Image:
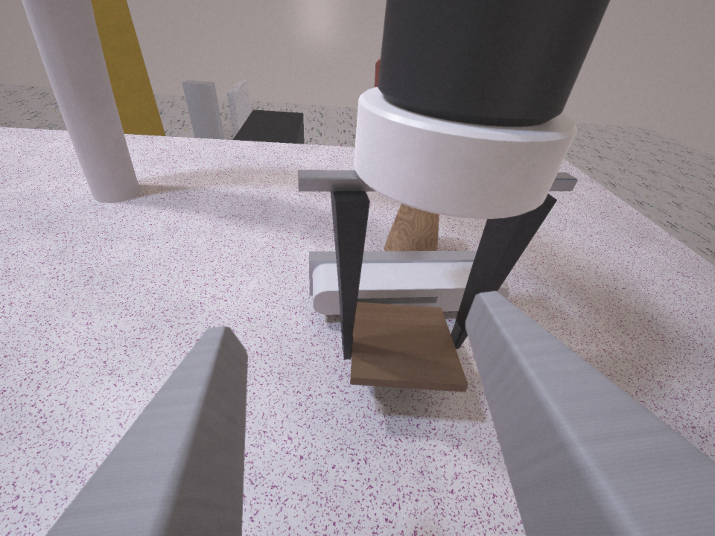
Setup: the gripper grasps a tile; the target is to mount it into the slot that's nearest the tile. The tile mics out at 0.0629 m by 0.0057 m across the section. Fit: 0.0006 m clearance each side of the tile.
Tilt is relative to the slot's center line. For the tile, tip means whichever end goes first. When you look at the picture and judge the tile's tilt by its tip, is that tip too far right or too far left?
The tip is too far right.

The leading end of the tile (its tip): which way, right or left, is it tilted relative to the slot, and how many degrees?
Right, 4°

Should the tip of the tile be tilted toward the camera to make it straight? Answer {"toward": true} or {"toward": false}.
{"toward": true}

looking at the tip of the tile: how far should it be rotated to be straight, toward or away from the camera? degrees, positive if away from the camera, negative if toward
-13°

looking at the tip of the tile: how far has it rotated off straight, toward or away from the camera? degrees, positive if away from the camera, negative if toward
+13°
